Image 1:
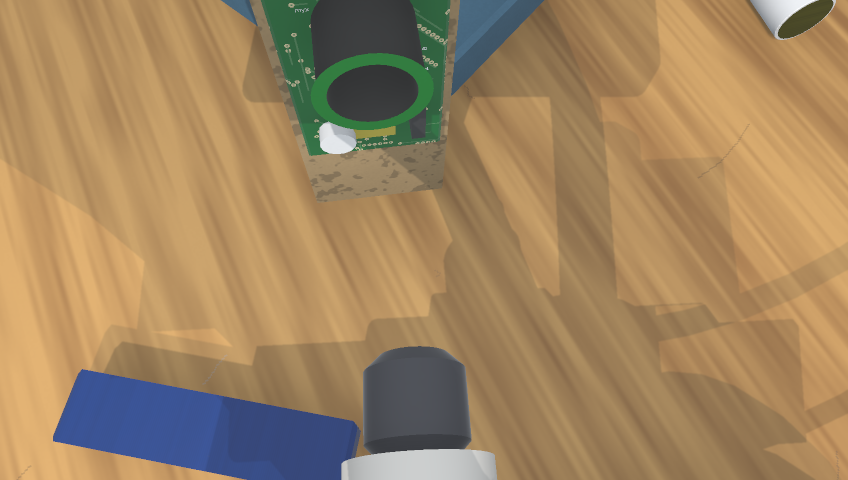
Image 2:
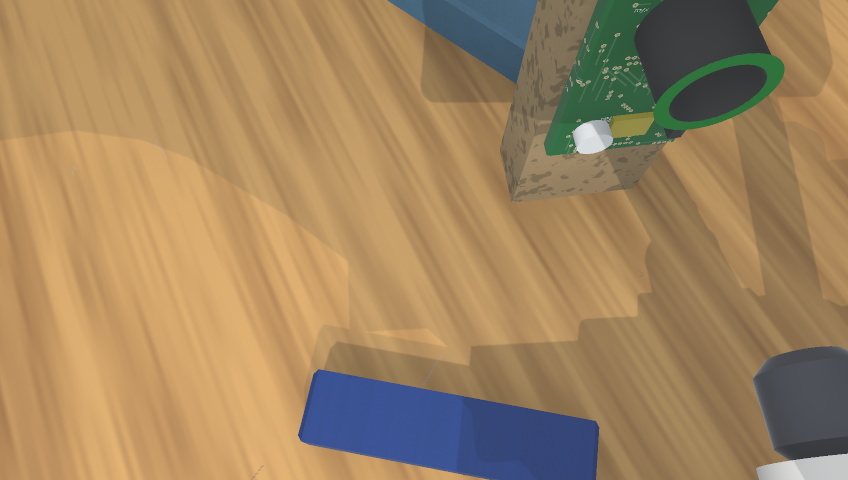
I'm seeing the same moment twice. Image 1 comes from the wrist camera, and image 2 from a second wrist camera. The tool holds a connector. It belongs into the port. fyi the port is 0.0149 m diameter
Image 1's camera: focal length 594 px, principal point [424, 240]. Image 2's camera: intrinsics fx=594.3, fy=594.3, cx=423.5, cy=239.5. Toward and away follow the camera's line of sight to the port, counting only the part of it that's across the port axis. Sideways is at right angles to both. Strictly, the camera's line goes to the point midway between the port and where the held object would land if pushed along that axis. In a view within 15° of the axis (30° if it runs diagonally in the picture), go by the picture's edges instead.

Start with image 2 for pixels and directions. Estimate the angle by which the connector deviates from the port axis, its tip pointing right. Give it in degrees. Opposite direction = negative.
2

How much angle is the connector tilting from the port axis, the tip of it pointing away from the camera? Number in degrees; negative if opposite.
7

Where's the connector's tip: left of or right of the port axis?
Left

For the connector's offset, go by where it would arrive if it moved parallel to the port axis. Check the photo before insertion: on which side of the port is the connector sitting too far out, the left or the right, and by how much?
The left, 2.0 mm

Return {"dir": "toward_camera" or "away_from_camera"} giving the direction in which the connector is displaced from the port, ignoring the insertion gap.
{"dir": "away_from_camera"}

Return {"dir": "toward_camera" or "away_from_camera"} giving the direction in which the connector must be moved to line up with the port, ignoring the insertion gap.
{"dir": "toward_camera"}
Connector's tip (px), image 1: [413, 356]
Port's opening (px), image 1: [373, 95]
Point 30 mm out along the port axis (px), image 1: [395, 268]
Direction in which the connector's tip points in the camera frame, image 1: [-0.05, -0.89, 0.46]
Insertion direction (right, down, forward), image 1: [-0.14, -0.91, 0.38]
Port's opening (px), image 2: [716, 95]
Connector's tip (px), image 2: [803, 356]
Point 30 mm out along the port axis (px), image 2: [785, 268]
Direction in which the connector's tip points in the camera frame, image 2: [-0.05, -0.89, 0.46]
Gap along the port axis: 42.0 mm
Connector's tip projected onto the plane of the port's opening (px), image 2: [708, 111]
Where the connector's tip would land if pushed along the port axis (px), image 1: [380, 111]

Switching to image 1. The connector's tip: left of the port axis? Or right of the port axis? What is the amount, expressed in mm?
Right, 0.9 mm
